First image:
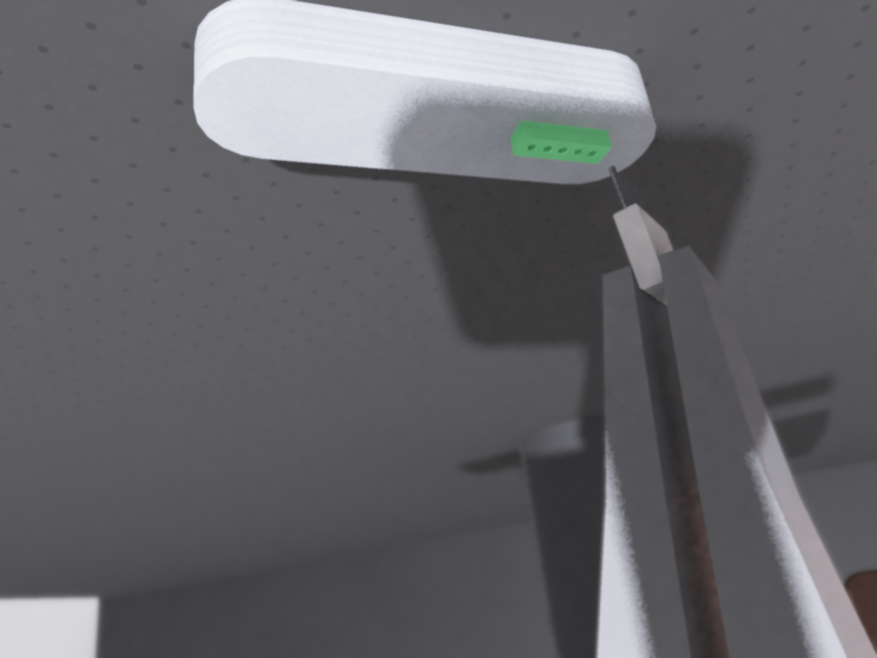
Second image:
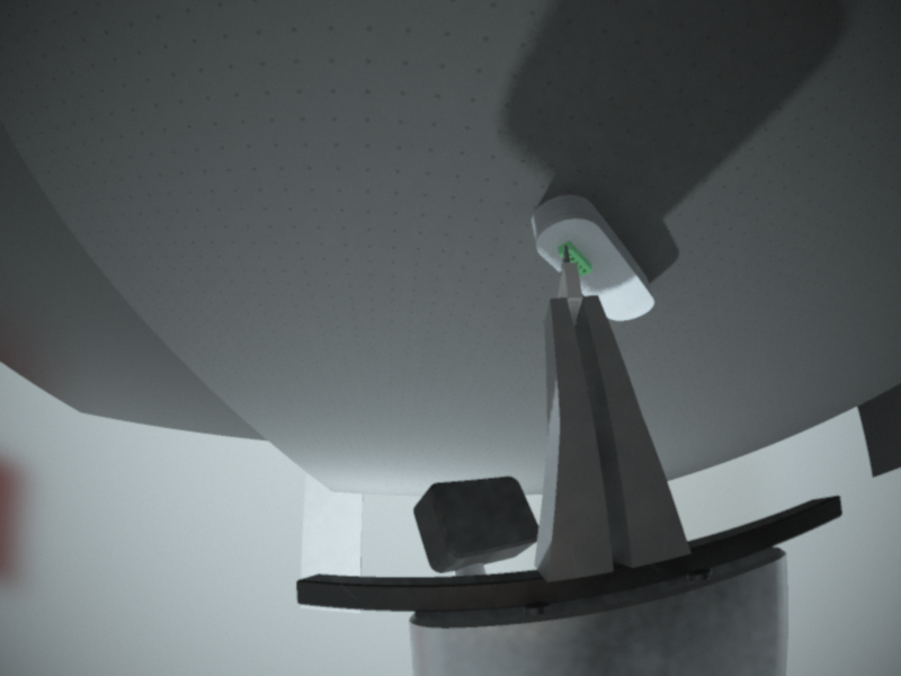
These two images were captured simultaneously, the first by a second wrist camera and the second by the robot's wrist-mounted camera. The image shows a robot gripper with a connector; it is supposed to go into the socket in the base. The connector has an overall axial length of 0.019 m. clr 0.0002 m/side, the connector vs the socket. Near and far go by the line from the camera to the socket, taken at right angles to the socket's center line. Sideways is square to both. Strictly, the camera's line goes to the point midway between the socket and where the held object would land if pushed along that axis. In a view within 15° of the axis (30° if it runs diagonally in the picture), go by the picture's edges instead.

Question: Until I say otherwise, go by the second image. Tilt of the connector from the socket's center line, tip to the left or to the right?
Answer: Right

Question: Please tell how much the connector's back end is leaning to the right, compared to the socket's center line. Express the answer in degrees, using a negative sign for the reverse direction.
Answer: -2

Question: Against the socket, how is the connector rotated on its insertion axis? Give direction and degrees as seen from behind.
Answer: Clockwise 37°

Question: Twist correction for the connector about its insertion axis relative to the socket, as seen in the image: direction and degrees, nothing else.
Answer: counterclockwise 37°

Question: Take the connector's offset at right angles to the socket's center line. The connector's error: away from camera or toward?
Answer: Toward the camera.

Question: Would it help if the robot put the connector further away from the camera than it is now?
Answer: Yes

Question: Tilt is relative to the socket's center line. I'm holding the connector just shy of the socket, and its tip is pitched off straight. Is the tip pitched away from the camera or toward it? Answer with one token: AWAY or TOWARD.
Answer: AWAY
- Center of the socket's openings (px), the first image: (563, 151)
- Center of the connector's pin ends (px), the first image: (623, 179)
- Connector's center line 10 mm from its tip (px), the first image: (645, 237)
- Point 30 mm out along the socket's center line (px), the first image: (606, 336)
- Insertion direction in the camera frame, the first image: [-0.13, -0.91, 0.39]
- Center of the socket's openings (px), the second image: (576, 263)
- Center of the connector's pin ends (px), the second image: (563, 259)
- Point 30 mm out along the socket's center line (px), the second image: (594, 354)
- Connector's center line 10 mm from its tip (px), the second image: (567, 286)
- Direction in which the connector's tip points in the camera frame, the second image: [0.07, -0.84, 0.54]
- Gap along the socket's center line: 4.2 mm
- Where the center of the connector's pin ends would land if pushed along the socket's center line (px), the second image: (561, 247)
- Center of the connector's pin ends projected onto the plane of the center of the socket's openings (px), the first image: (617, 156)
